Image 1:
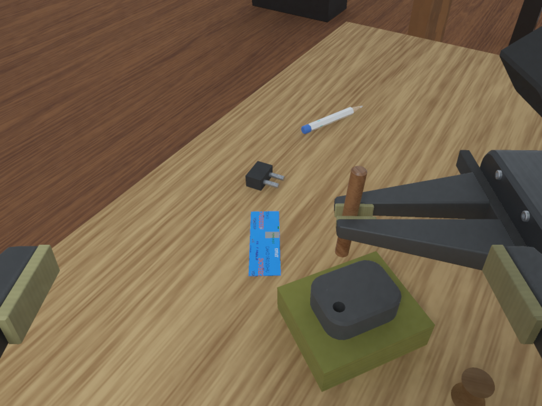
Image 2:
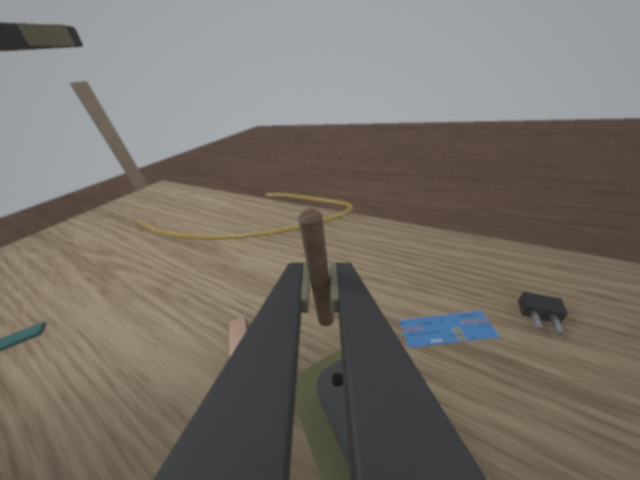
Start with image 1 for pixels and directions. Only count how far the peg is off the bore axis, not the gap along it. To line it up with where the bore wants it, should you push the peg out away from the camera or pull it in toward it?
Push out
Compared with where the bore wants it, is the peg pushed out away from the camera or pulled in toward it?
Pulled in
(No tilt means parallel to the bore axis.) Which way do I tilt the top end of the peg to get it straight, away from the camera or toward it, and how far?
Toward the camera, 2 degrees
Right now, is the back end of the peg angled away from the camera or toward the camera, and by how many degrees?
Away from the camera, 2 degrees
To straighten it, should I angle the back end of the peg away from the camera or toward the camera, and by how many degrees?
Toward the camera, 2 degrees
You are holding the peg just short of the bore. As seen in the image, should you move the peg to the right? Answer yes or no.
Yes
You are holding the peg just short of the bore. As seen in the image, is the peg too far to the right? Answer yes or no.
No
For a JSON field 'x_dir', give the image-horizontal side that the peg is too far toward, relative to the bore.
left
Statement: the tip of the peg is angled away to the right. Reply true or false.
false
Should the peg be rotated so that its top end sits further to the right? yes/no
no
